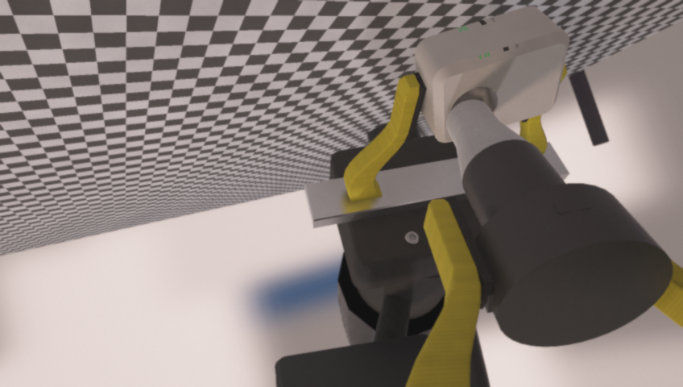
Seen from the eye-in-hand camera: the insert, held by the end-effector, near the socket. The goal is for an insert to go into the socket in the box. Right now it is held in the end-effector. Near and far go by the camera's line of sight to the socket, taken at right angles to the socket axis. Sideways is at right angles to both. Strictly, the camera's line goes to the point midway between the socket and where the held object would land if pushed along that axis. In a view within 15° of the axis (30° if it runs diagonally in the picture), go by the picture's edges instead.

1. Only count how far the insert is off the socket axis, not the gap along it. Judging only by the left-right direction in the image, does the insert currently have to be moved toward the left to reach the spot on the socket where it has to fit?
No
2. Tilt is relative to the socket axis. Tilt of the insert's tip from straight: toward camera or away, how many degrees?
Away, 10.7°
